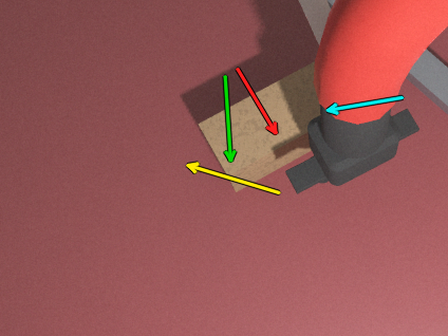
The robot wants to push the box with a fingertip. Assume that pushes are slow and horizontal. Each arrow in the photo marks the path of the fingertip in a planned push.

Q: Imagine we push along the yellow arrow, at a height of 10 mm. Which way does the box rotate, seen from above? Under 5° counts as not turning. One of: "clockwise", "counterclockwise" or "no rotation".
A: clockwise
